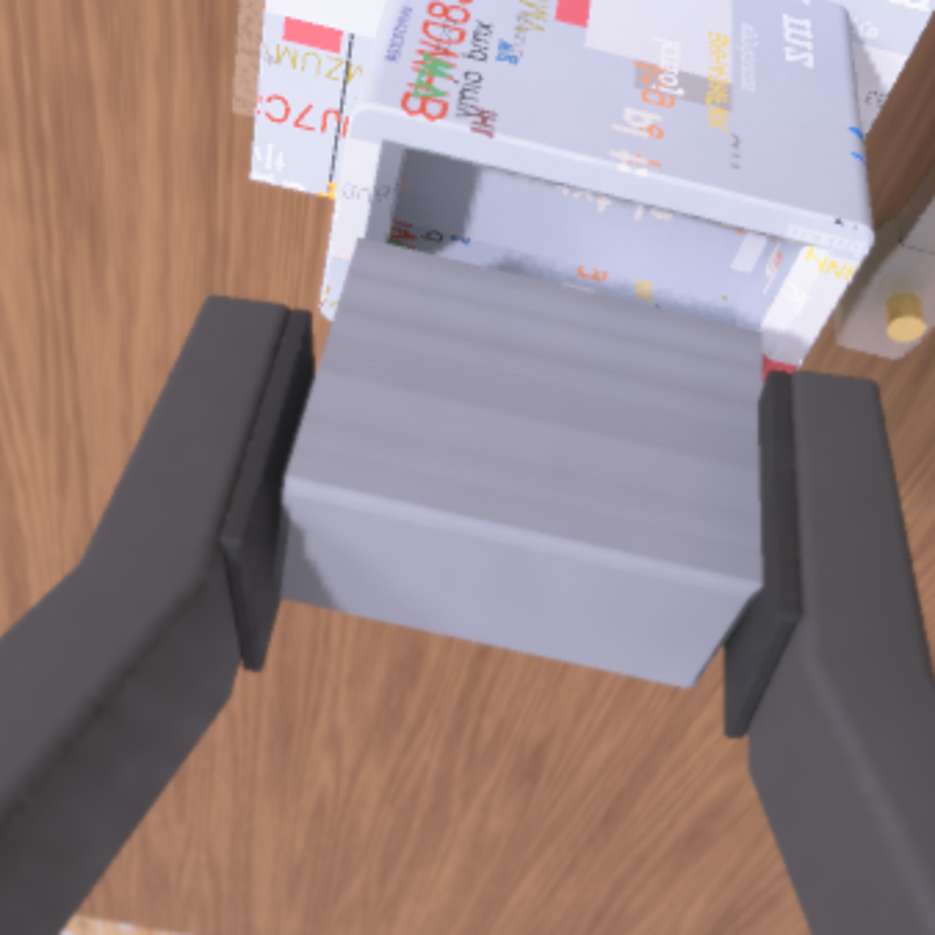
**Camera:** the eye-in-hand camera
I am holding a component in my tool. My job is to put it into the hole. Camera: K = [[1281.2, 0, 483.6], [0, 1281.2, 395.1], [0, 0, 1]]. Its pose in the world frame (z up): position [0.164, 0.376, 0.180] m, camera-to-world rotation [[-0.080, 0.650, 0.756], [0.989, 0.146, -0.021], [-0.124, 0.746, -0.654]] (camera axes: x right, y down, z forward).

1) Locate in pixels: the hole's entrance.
(579, 279)

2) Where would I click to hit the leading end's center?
(541, 340)

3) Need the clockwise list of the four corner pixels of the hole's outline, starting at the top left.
(400, 160), (805, 259), (736, 384), (372, 298)

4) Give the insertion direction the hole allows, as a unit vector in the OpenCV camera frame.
[0.12, -0.75, 0.65]

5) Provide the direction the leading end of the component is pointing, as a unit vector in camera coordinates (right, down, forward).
[0.13, -0.74, 0.66]

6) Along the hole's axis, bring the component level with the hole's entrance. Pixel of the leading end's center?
(548, 286)

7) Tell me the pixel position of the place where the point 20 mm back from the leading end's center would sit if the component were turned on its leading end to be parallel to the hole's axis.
(520, 501)

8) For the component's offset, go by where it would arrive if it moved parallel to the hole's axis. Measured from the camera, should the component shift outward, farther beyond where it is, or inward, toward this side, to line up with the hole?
Inward

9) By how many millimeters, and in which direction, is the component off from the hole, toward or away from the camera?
1 mm away from the camera

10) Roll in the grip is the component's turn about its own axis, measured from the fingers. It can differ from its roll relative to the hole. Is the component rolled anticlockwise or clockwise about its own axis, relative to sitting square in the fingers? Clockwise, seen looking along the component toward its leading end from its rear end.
clockwise

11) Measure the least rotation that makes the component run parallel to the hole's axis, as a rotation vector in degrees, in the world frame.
[-1, 0, 0]

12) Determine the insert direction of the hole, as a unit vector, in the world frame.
[0.00, 0.00, -1.00]

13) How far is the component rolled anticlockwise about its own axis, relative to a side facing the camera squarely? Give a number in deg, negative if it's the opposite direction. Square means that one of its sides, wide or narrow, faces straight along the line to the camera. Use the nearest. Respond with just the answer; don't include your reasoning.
-7

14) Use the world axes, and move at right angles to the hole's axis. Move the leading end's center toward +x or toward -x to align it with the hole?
-x

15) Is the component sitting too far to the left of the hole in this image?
Yes

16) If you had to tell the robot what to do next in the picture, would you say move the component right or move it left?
I'd say move it right.

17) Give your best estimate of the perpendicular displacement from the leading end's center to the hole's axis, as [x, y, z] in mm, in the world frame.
[-1.5, 3.0, 0.0]

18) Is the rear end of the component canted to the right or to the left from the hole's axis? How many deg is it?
1° left

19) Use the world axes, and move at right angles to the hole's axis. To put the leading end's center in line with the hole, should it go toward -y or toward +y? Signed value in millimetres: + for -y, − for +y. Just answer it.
-3

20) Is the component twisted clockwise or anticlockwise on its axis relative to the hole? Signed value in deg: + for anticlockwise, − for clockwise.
1

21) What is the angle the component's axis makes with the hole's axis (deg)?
1
